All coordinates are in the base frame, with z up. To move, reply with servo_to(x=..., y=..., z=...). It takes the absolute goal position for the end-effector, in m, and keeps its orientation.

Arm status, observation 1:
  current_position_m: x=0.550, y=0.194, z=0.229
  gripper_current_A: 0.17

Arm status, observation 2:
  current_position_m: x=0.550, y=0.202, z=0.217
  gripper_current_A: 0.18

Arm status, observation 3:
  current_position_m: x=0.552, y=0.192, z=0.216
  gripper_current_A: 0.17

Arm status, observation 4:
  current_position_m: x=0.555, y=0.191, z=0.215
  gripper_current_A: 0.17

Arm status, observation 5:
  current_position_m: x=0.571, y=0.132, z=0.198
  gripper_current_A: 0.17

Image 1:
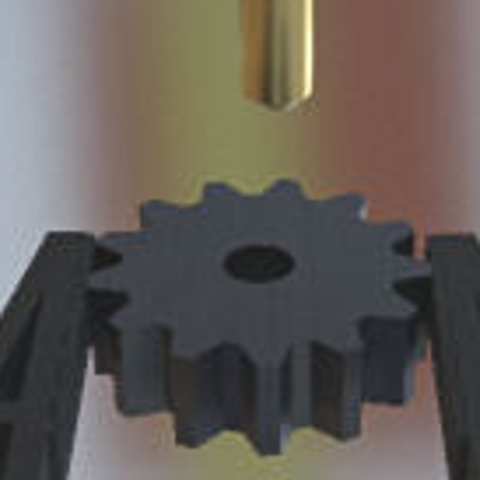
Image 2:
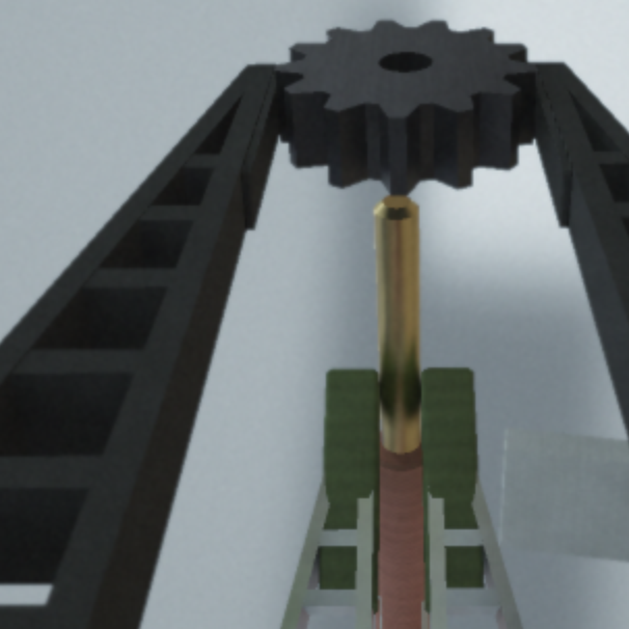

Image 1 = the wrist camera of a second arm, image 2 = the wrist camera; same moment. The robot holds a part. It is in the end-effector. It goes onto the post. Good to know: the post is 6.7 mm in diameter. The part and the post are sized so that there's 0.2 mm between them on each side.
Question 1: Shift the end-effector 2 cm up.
servo_to(x=0.571, y=0.132, z=0.218)
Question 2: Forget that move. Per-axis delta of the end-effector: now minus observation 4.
x=0.016, y=-0.059, z=-0.017
